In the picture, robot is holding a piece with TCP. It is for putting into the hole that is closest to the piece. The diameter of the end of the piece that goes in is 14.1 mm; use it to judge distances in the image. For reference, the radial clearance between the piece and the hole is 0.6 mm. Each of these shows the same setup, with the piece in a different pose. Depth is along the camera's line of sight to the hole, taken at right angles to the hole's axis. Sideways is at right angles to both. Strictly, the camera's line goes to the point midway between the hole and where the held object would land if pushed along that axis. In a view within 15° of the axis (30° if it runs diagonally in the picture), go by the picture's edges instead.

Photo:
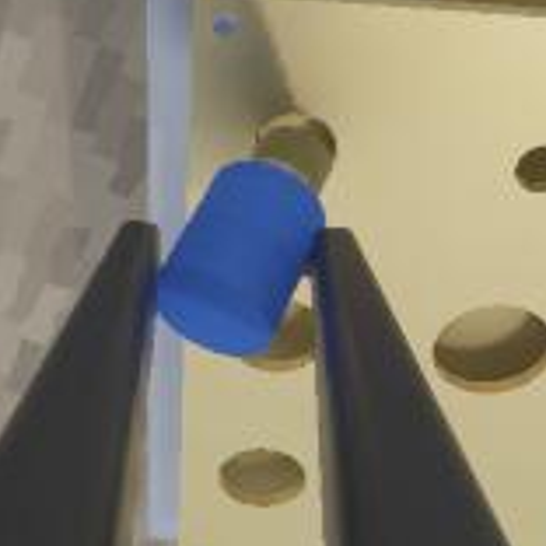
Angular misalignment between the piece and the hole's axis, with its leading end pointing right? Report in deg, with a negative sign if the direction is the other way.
21

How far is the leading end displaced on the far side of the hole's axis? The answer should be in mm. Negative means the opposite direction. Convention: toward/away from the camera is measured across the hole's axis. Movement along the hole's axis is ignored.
-2.0

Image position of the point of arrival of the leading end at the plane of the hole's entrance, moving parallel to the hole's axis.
(296,142)

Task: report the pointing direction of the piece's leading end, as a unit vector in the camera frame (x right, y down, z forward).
[0.38, -0.75, 0.54]

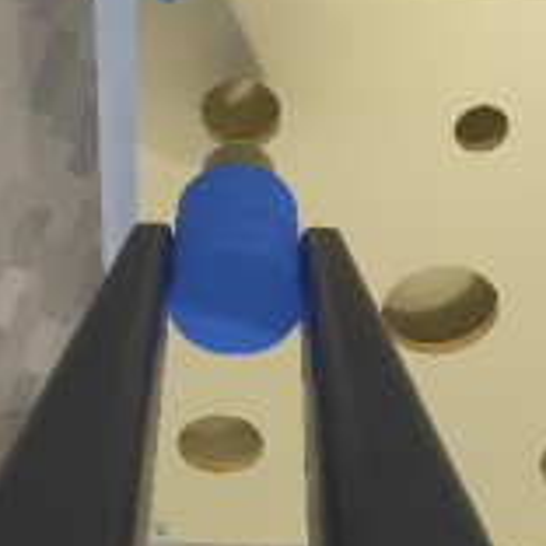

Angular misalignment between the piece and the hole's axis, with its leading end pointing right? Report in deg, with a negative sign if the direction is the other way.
0

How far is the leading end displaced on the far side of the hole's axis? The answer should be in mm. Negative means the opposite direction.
5.5

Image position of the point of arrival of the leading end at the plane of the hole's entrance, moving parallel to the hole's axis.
(239,140)

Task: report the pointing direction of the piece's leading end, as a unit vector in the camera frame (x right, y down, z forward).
[0.00, -0.65, 0.76]

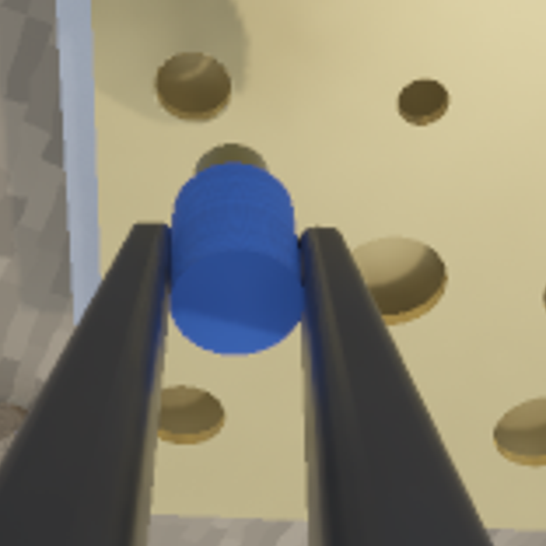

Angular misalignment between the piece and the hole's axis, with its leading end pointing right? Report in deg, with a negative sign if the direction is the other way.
-2

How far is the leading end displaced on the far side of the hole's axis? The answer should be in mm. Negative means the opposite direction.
4.1

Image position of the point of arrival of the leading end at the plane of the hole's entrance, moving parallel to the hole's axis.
(233,110)

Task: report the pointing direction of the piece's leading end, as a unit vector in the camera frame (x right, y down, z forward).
[-0.04, -0.63, 0.77]

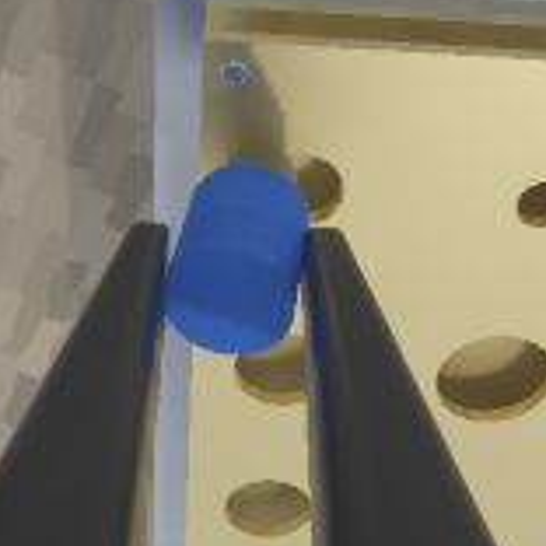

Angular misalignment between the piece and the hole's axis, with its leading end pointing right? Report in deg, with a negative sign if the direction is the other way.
7

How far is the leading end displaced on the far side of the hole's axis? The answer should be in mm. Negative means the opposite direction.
-4.7

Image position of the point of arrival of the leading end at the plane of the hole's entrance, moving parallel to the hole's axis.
(259,171)

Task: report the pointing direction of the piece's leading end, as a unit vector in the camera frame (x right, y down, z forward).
[0.12, -0.63, 0.76]

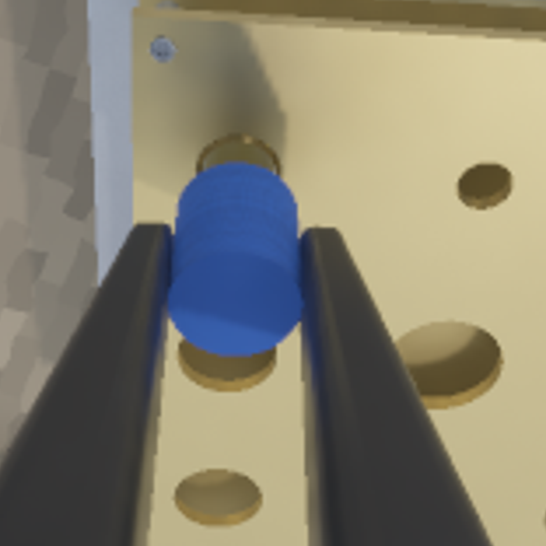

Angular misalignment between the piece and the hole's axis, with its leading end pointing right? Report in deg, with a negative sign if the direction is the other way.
0

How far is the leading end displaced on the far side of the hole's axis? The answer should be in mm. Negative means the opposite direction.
0.0

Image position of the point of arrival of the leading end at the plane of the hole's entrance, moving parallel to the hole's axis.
(238,172)

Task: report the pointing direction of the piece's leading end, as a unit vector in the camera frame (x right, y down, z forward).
[0.00, -0.65, 0.76]

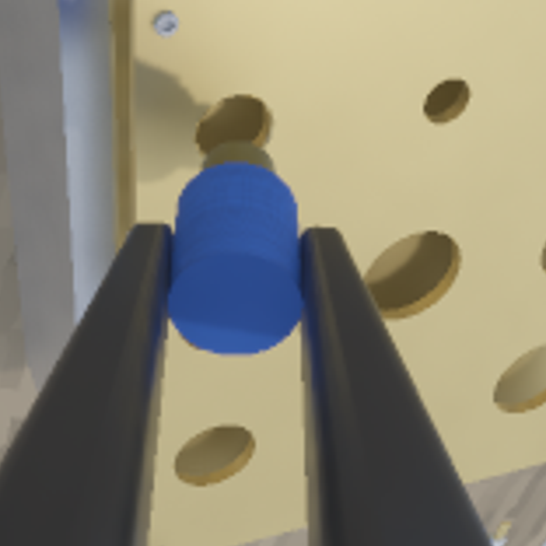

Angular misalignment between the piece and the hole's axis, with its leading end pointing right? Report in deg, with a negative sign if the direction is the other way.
18

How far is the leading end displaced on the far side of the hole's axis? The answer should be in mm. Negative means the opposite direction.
0.2

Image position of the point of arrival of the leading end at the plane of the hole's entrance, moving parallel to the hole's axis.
(219,142)

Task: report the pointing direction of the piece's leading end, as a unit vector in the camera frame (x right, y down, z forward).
[0.00, -0.66, 0.76]
